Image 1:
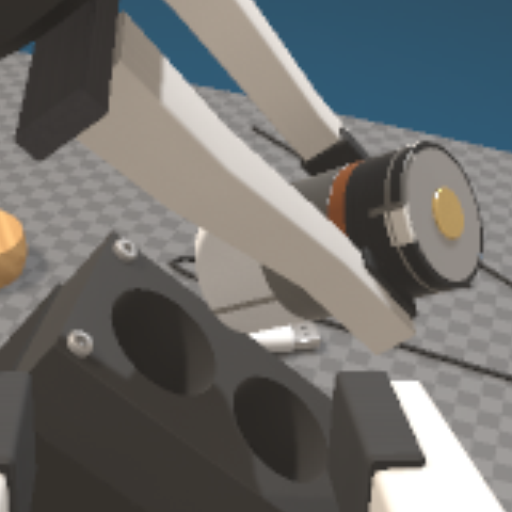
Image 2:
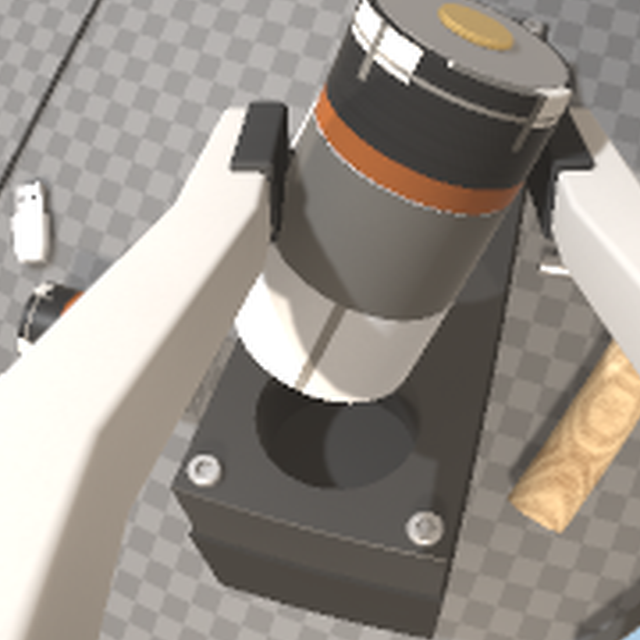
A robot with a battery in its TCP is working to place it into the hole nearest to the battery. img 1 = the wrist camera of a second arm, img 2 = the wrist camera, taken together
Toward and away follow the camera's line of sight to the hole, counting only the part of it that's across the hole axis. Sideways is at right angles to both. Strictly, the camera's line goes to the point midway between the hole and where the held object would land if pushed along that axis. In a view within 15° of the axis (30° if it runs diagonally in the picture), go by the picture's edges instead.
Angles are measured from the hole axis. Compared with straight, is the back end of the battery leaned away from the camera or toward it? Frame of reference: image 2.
Away from the camera
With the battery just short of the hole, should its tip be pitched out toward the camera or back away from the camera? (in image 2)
Back away from the camera
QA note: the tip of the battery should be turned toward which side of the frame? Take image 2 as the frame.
Right
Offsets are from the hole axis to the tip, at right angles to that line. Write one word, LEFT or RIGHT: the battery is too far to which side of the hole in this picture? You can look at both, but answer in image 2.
LEFT
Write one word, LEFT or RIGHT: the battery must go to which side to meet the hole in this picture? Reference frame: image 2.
RIGHT
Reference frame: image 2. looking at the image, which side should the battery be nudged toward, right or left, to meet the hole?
right
